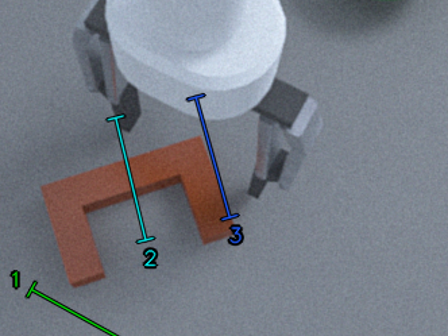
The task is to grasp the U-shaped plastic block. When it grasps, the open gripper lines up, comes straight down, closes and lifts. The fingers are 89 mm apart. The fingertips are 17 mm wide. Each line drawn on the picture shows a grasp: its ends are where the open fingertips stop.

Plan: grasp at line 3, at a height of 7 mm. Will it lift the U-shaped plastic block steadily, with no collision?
No.
